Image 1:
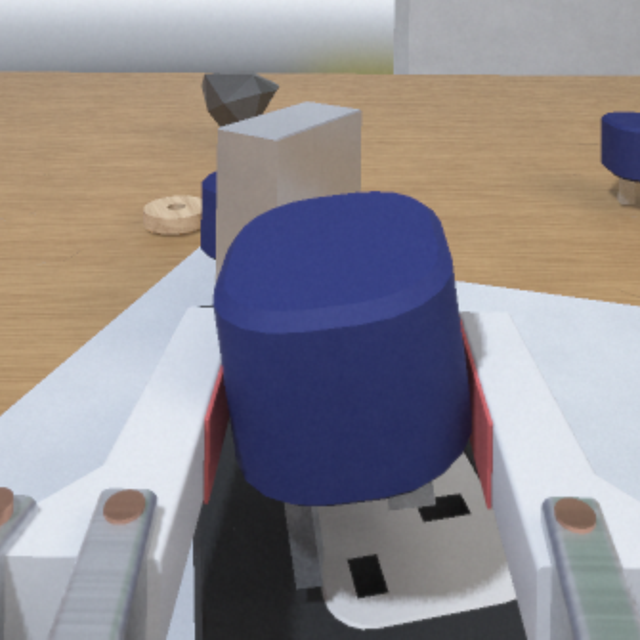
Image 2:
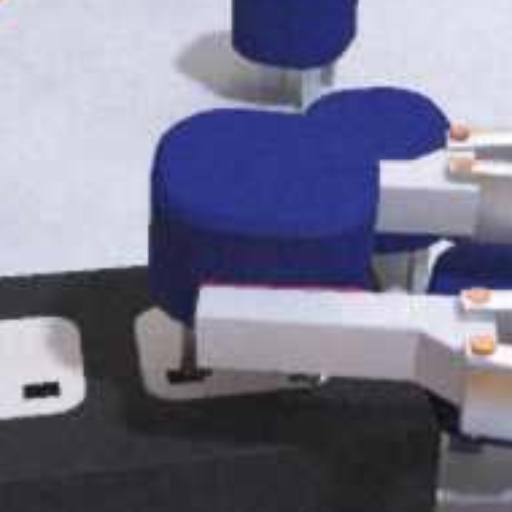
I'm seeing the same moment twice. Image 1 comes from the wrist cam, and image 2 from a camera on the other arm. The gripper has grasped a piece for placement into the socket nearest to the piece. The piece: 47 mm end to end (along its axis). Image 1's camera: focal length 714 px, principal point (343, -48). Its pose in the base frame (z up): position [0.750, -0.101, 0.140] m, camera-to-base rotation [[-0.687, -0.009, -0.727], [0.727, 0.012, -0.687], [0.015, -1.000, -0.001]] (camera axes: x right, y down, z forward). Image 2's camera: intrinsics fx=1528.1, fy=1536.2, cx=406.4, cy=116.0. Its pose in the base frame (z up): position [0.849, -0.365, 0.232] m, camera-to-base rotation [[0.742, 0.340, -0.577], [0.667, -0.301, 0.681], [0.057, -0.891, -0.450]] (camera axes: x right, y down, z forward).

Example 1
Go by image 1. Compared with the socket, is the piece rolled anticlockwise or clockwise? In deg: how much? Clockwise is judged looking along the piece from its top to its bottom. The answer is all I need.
Clockwise, 13°
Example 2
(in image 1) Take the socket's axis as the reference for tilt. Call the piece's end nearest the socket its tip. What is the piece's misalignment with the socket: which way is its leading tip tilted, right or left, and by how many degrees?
Right, 8 degrees
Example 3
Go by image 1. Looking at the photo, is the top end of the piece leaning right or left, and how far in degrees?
Left, 8°
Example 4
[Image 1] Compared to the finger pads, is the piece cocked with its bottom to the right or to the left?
Right
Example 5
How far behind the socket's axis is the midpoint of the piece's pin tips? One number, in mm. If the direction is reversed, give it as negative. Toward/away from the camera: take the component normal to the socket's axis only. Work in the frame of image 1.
-5.8
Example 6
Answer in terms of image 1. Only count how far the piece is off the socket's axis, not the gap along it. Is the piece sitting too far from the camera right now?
No
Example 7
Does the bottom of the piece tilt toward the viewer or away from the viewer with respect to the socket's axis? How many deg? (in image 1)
Away, 4°
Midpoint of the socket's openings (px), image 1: (403, 513)
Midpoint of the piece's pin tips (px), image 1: (368, 506)
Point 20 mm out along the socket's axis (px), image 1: (404, 403)
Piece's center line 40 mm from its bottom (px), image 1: (337, 282)
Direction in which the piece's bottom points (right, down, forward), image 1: [0.13, 0.99, 0.05]
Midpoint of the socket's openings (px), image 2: (231, 344)
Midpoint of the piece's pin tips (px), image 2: (254, 341)
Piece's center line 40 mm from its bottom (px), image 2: (265, 191)
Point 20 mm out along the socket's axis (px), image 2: (231, 265)
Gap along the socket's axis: 5.4 mm
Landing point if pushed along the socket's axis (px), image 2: (254, 363)
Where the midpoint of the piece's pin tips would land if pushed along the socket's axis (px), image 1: (368, 537)
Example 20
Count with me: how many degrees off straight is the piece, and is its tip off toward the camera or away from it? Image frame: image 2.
9 degrees, away from the camera.
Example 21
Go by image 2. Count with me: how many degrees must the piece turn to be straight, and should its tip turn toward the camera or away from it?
9 degrees, toward the camera.
